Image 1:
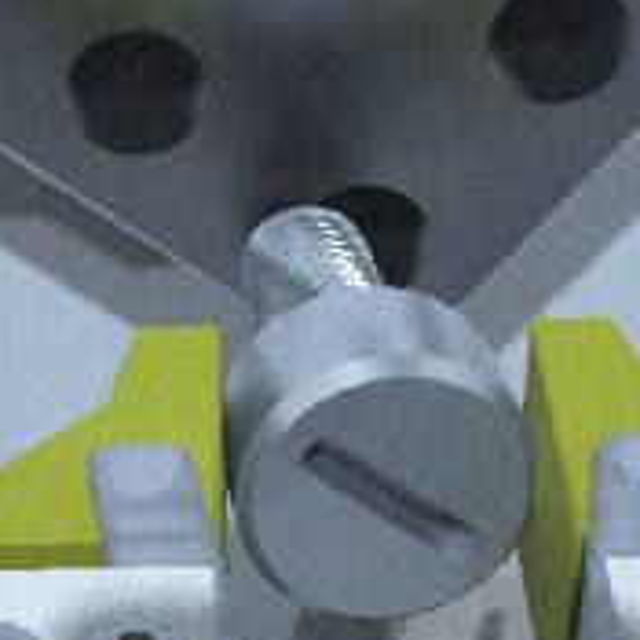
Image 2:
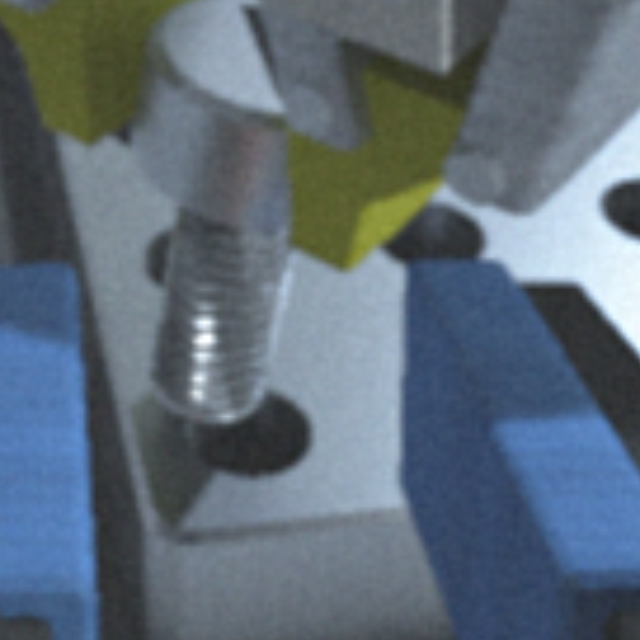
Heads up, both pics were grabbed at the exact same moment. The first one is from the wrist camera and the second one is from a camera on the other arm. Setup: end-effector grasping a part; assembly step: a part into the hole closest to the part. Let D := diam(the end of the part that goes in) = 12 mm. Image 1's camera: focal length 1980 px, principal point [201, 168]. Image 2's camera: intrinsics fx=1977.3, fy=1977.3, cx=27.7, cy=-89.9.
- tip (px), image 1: [303, 263]
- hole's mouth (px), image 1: [364, 244]
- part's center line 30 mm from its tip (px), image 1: [366, 432]
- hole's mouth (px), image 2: [249, 431]
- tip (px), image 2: [204, 383]
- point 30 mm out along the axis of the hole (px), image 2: [256, 191]
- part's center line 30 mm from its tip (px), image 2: [255, 137]
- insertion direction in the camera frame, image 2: [0.04, 0.86, 0.50]
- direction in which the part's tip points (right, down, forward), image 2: [-0.12, 0.88, 0.47]
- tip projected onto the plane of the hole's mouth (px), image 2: [204, 403]
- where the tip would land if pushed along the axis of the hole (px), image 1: [301, 246]
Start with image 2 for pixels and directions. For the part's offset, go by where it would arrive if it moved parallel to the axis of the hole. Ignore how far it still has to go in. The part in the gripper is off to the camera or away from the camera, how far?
Away from the camera, 3.5 mm.
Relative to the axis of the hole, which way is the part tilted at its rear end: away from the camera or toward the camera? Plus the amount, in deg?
away, 3°
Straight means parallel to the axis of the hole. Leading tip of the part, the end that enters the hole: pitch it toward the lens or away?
Away
